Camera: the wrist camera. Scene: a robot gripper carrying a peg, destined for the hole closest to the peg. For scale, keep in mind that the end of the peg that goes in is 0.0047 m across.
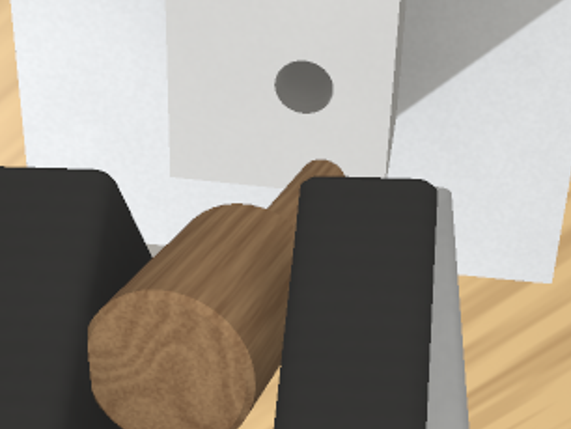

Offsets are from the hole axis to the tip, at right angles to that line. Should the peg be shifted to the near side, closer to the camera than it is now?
No

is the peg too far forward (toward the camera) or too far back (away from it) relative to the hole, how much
too far forward, 1.7 mm

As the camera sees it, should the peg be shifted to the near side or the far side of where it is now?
the far side

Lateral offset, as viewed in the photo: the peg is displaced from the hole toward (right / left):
Right

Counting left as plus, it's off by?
-4.5 mm

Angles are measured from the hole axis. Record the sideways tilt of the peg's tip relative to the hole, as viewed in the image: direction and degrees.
Right, 11.0°

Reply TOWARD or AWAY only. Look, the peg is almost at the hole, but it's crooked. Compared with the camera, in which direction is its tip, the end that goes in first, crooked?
AWAY

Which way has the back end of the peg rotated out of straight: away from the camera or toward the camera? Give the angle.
Toward the camera, 7.6°

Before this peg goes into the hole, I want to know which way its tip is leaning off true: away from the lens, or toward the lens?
Away from the lens
